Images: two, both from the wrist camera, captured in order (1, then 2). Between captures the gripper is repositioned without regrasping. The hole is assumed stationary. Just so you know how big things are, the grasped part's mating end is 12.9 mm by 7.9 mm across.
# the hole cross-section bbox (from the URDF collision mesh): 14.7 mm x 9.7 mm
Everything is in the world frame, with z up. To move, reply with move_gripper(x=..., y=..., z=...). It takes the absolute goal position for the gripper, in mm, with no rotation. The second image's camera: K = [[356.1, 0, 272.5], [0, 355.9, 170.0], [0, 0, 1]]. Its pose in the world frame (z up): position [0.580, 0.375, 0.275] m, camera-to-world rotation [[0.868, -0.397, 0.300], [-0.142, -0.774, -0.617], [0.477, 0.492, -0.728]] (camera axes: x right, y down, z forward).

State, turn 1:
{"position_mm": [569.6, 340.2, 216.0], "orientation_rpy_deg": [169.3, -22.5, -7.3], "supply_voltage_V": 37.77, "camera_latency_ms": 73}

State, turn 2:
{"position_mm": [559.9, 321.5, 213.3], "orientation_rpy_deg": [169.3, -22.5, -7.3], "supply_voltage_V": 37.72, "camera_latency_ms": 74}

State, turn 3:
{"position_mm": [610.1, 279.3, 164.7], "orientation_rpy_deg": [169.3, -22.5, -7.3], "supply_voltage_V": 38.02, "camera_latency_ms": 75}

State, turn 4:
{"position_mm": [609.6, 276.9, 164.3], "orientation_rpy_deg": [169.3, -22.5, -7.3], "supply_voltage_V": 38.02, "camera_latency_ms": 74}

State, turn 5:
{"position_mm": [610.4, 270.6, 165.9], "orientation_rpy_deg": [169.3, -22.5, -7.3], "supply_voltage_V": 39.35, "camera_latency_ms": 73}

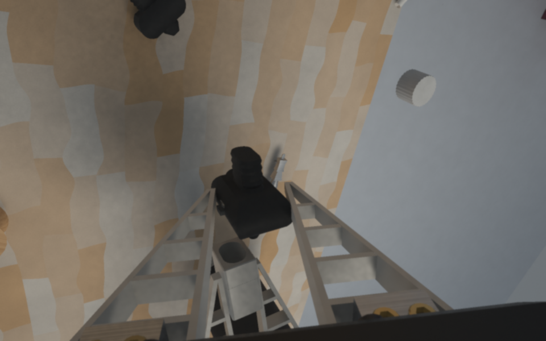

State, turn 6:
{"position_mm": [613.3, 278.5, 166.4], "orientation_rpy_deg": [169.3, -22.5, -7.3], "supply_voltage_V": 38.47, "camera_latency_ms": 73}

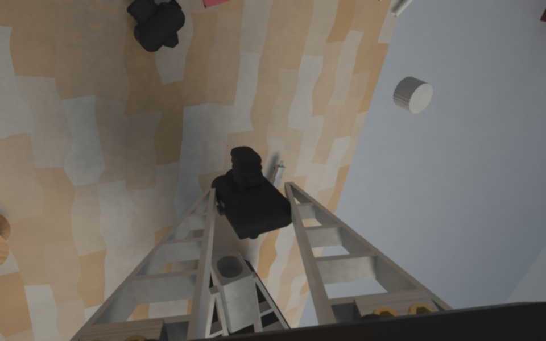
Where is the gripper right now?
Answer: [613.3, 278.5, 166.4]
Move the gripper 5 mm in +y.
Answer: move_gripper(x=613.3, y=283.5, z=166.4)
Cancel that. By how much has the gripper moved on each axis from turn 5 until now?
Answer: [2.9, 7.9, 0.5]
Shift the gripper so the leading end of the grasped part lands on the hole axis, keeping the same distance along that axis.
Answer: move_gripper(x=601.6, y=280.3, z=165.9)
